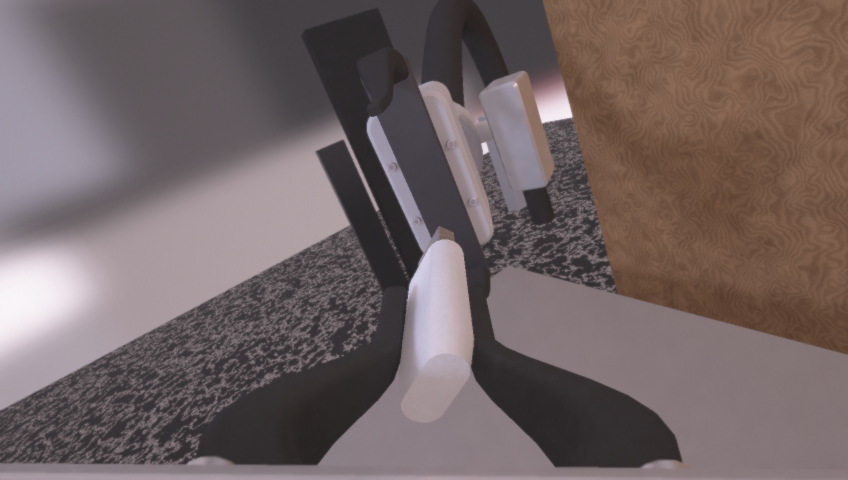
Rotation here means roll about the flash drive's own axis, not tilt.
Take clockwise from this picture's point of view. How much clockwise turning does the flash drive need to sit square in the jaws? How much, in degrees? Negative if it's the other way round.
-27
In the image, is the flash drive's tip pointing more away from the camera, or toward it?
Away
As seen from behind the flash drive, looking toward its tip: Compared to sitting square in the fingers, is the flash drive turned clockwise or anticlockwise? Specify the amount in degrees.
Clockwise, 27°
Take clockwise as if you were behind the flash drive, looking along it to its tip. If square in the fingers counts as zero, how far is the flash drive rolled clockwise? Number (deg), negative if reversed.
27
